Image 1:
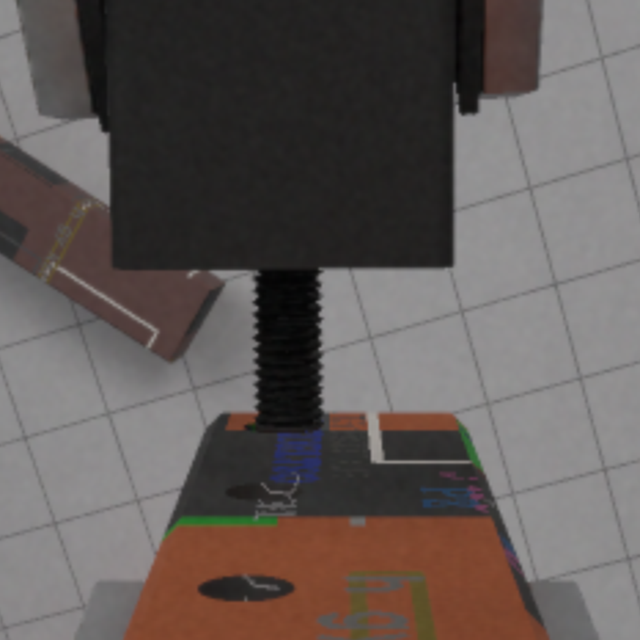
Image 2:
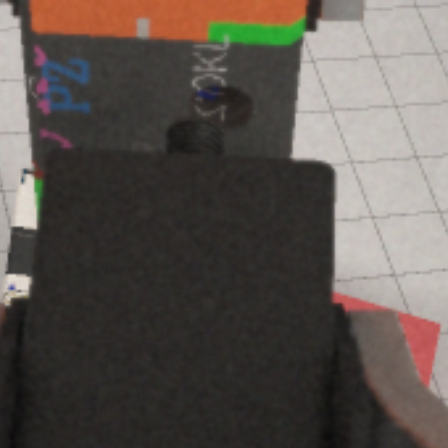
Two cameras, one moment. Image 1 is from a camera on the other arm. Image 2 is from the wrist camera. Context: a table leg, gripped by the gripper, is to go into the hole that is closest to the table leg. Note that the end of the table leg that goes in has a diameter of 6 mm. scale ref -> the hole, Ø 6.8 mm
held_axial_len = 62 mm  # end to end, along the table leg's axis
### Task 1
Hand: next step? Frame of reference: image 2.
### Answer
Move the table leg 2 mm right and 2 mm away from the camera. Then guide it straight in.
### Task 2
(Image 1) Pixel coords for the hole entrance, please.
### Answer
[263, 491]
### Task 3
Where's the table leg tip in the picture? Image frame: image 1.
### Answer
[289, 427]
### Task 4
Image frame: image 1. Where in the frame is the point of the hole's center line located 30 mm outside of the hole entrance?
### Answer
[259, 129]
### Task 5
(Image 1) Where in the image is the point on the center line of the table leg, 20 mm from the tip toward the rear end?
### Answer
[286, 180]
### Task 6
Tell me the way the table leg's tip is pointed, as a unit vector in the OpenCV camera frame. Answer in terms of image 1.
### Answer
[0.00, 0.96, 0.29]
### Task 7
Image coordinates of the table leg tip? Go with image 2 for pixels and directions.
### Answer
[195, 134]
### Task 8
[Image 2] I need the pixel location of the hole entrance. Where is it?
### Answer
[220, 108]
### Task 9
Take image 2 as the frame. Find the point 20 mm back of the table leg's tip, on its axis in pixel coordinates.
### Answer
[184, 294]
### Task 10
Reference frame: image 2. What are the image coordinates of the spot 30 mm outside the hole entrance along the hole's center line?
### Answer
[205, 347]
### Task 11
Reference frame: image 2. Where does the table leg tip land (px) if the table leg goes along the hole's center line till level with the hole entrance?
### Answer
[199, 90]
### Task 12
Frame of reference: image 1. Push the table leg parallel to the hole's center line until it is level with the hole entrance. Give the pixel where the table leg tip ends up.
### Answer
[289, 498]
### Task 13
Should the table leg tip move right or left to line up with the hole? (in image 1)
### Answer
left
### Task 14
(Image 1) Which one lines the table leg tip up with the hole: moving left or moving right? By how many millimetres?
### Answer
left, 2 mm
